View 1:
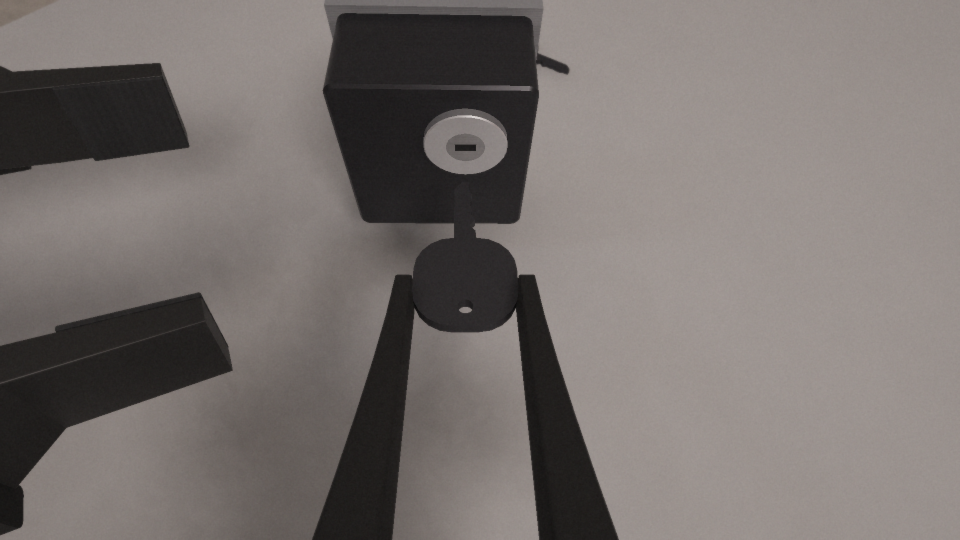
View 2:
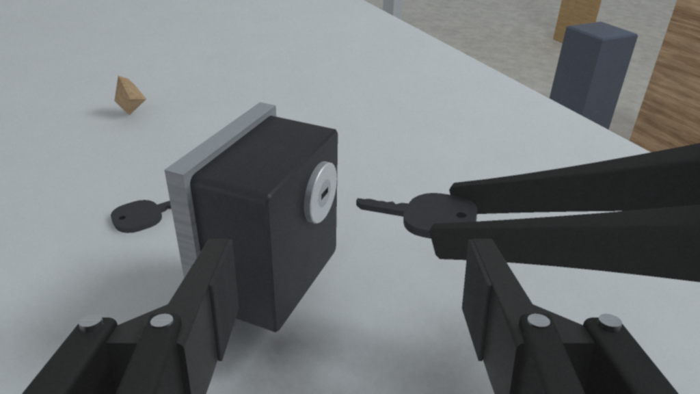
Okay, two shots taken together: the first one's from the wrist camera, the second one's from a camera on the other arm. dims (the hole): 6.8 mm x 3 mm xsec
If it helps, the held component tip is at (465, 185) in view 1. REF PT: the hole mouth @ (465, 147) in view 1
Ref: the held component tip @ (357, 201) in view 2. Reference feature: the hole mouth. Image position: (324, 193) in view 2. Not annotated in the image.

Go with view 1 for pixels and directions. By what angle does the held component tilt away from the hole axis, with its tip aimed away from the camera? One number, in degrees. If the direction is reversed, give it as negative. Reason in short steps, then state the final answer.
If it were straight, the held component would be seen about 51° from end-on
It's seen about 46° from end-on
Its tail end leans 51 - 46 = 5° towards the camera, so its tip points away from the camera
Final answer: 5
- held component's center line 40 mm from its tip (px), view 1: (465, 297)
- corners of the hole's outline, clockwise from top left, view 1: (454, 144), (476, 144), (476, 151), (454, 150)
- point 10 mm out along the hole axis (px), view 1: (465, 172)
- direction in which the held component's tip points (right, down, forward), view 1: [-0.02, -0.82, 0.57]
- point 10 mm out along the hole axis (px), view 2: (346, 198)
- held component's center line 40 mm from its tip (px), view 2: (451, 217)
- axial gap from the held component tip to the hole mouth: 15.0 mm
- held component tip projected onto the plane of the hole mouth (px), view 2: (324, 193)
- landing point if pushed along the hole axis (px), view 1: (465, 147)
